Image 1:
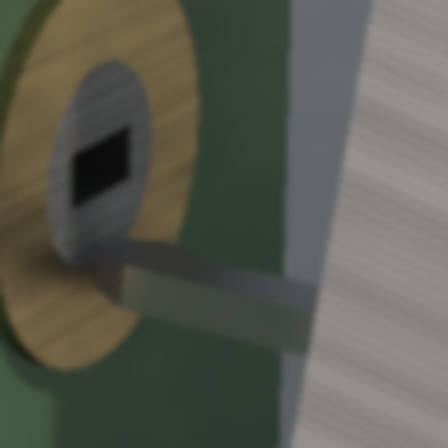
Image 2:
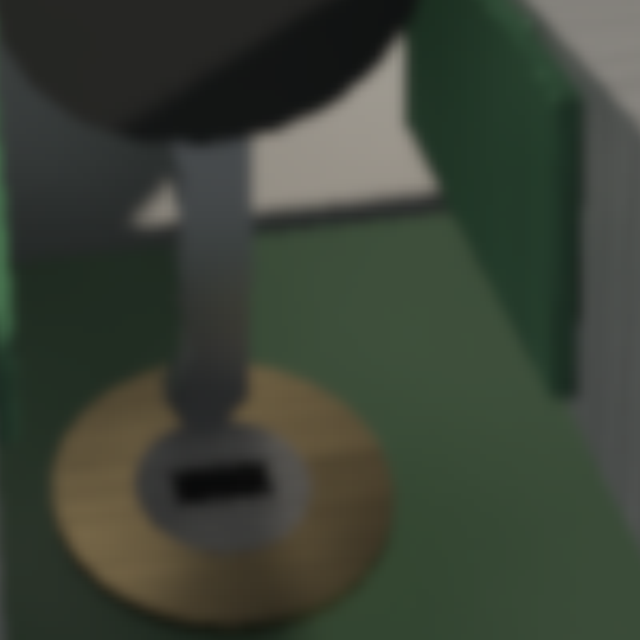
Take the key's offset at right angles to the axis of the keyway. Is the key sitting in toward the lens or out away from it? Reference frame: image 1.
out
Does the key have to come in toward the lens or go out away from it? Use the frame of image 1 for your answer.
in
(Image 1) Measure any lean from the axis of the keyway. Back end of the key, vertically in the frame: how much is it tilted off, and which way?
3°, down
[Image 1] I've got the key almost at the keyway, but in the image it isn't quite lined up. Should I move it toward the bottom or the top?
top
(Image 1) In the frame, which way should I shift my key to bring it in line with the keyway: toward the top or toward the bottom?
top
